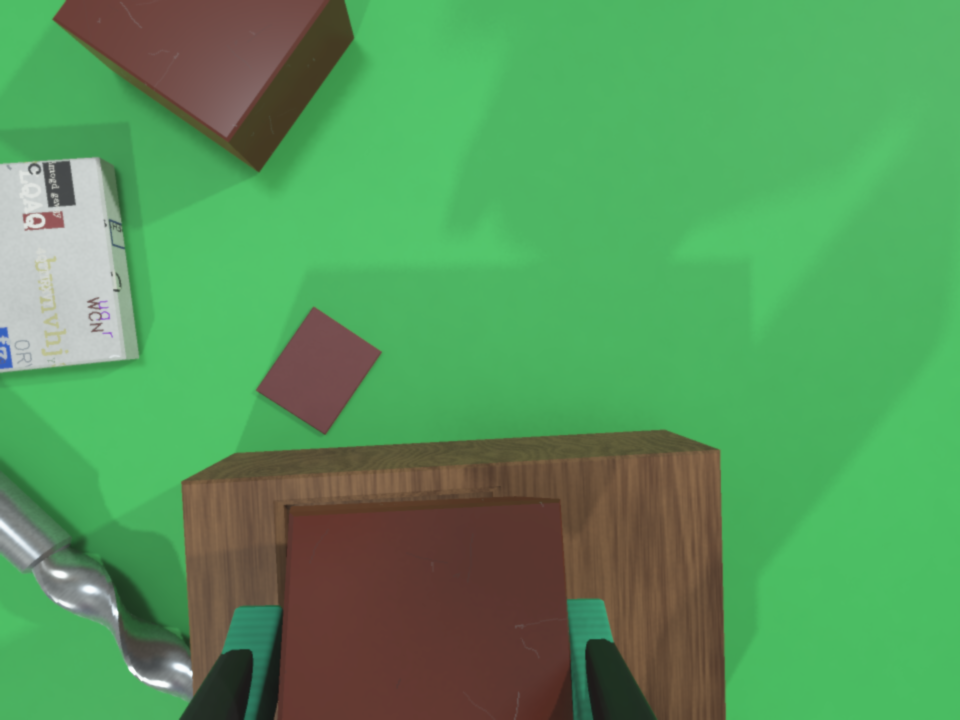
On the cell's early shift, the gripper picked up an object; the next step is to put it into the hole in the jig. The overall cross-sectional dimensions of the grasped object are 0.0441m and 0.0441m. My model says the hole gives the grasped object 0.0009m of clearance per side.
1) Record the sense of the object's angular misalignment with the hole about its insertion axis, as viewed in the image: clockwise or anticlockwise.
clockwise
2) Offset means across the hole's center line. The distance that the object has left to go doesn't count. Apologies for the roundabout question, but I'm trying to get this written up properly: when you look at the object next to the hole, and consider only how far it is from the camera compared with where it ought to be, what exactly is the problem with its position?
It's too close to the camera
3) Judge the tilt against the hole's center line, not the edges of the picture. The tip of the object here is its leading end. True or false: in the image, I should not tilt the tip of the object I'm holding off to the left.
True
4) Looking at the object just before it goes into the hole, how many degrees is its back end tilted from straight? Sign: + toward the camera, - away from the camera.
+17°
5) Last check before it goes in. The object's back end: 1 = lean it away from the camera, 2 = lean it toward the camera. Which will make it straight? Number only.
1
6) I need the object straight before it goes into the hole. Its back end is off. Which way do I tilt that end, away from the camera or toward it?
Away from the camera.
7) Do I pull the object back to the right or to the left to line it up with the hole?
left
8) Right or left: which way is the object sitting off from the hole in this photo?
right
